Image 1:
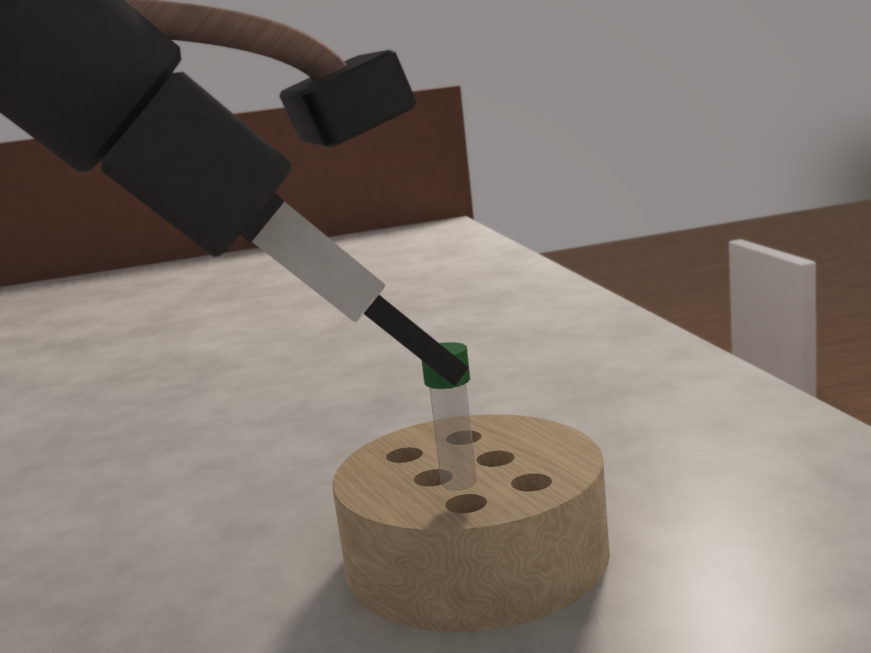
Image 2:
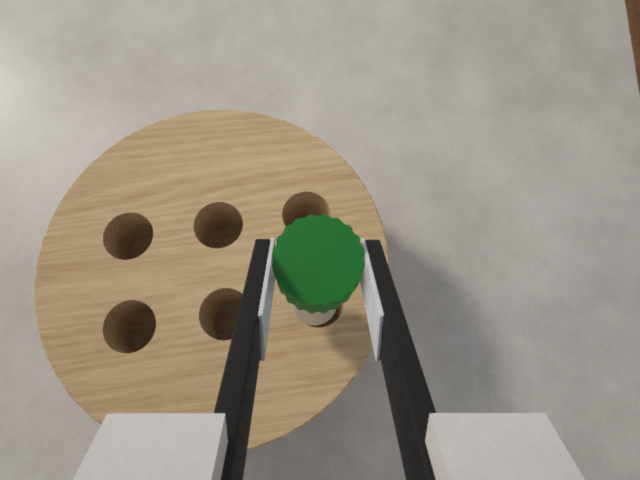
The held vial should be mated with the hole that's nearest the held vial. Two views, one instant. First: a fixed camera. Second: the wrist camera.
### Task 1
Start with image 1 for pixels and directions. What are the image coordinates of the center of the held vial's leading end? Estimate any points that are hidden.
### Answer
x=458, y=483
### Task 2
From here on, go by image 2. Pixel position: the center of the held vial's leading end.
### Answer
x=313, y=302
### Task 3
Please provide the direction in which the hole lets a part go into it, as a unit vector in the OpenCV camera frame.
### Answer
[-0.02, 0.30, 0.95]
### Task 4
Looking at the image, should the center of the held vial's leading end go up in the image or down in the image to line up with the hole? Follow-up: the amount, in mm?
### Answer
up, 1.8 mm
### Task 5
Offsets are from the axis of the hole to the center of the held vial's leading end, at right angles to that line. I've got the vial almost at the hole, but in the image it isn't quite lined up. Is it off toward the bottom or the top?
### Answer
bottom
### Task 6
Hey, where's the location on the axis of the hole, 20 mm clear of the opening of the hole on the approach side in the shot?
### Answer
x=319, y=292
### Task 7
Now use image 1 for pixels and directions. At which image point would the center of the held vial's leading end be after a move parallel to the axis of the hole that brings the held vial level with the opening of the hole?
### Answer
x=461, y=502
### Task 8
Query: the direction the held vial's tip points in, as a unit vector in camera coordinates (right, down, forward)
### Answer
[0.11, 0.95, 0.28]
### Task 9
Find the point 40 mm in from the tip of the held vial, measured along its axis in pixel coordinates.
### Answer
x=449, y=401
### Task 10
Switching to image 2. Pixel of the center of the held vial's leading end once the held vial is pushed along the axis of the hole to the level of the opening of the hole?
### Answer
x=313, y=306
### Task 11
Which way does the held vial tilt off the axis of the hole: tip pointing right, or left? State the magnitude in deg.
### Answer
0°
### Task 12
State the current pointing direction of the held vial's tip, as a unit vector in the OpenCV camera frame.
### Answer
[-0.02, 0.30, 0.95]
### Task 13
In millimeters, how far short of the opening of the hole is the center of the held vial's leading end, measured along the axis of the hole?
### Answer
9.8 mm
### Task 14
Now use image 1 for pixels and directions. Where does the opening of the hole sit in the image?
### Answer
x=466, y=503
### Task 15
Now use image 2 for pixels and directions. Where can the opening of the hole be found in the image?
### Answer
x=318, y=301
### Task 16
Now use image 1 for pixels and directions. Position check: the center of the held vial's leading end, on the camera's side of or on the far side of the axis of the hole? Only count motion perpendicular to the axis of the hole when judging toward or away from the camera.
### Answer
far side
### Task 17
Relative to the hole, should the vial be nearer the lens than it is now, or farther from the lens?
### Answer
Nearer
